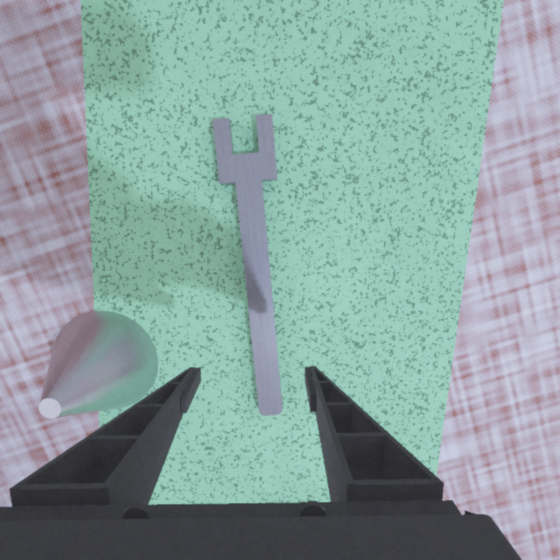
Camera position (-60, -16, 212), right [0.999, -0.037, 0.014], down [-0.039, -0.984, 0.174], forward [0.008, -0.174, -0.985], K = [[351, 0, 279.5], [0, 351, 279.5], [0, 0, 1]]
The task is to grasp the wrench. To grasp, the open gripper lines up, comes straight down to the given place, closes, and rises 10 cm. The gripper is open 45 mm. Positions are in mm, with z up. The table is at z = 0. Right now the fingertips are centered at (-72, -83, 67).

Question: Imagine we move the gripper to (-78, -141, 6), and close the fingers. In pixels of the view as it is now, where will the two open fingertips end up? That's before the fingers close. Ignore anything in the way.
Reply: (219, 417) and (290, 416)

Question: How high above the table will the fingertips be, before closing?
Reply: 6 mm

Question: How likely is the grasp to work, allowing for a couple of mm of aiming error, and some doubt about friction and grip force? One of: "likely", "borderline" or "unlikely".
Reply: unlikely
